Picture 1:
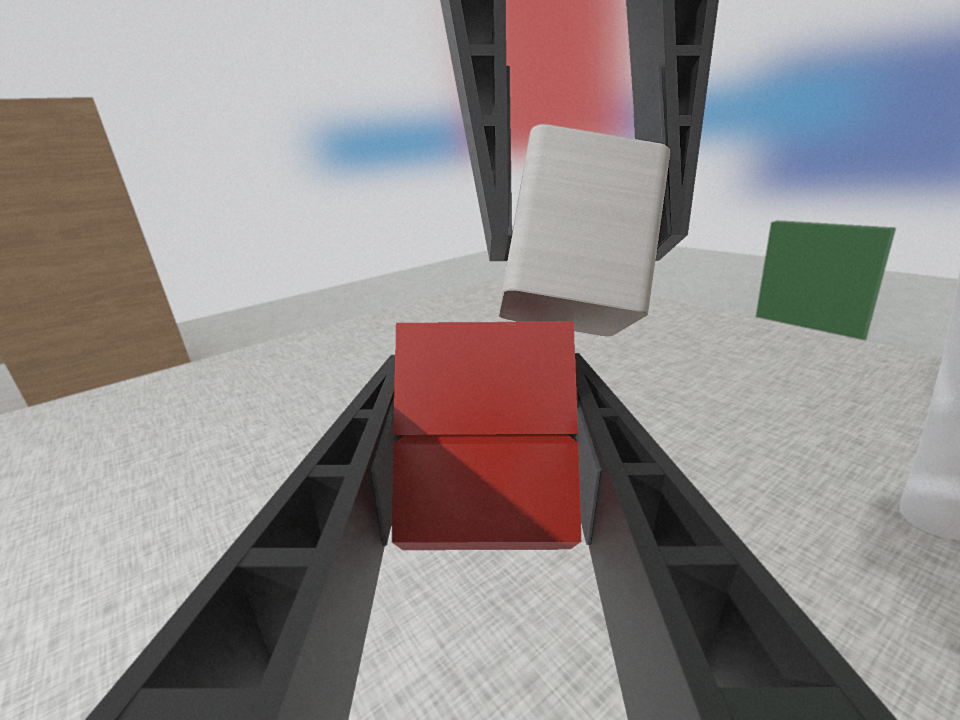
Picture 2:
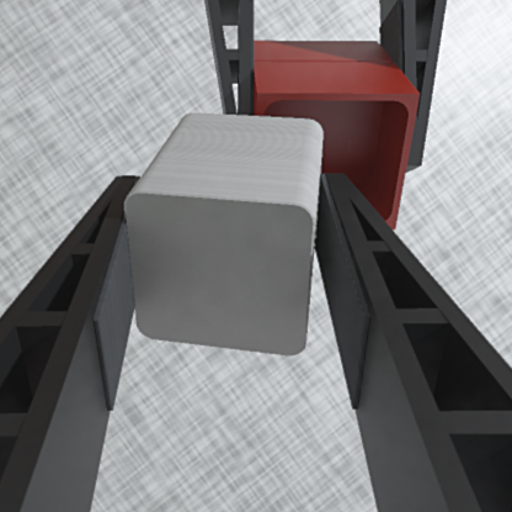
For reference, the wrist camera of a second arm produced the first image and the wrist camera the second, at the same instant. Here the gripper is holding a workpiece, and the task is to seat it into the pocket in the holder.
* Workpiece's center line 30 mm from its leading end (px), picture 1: (584, 189)
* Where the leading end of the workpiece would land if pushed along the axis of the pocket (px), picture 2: (248, 169)
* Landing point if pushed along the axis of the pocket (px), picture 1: (565, 339)

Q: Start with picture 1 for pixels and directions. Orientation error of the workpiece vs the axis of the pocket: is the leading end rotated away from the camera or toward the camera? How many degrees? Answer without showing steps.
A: Away, 1.1°
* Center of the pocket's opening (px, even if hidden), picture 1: (484, 339)
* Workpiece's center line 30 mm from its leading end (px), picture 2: (223, 261)
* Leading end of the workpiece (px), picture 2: (249, 180)
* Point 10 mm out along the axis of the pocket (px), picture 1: (484, 294)
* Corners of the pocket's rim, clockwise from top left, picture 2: (264, 99), (411, 100), (390, 224), (259, 223)

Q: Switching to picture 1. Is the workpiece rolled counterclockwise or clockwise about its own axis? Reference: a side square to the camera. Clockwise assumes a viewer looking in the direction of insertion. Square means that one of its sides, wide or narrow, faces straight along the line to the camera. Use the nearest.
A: Counterclockwise

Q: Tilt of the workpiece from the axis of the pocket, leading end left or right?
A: Left

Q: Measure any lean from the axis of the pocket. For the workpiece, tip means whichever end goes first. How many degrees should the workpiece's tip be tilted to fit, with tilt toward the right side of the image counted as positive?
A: 10.4°
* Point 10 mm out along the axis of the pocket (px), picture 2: (338, 188)
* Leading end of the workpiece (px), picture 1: (564, 316)
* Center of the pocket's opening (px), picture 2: (330, 165)

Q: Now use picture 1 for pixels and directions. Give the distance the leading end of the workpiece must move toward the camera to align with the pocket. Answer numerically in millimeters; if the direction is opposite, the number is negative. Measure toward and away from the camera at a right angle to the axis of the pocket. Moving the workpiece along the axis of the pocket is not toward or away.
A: 2

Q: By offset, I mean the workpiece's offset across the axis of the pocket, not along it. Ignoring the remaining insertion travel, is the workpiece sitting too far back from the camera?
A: Yes.

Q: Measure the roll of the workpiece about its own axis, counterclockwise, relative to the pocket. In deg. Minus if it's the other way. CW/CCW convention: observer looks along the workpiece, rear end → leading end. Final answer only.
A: 1.1

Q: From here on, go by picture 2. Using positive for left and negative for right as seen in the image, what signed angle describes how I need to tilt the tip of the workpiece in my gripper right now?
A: 9.5°

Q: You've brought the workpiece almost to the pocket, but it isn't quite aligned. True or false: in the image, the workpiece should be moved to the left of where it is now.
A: False

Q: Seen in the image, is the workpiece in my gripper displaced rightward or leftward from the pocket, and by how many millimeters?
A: Leftward, 17 mm
